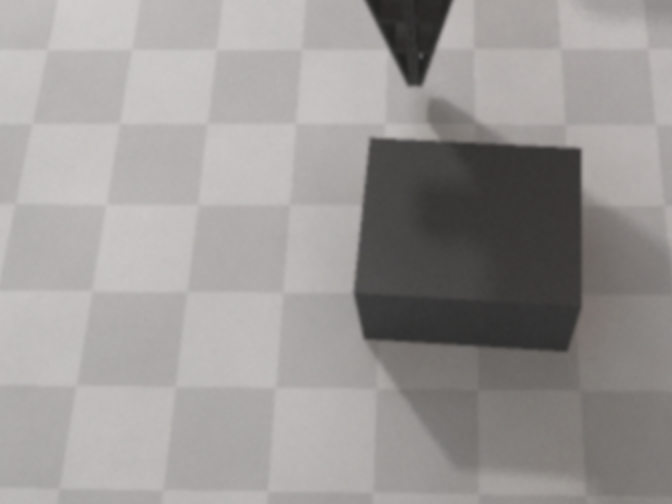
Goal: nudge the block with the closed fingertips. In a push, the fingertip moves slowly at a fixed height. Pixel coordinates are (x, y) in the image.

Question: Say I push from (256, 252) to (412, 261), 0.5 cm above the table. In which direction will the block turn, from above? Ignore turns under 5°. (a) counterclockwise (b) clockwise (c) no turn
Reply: c

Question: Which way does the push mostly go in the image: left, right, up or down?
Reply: right
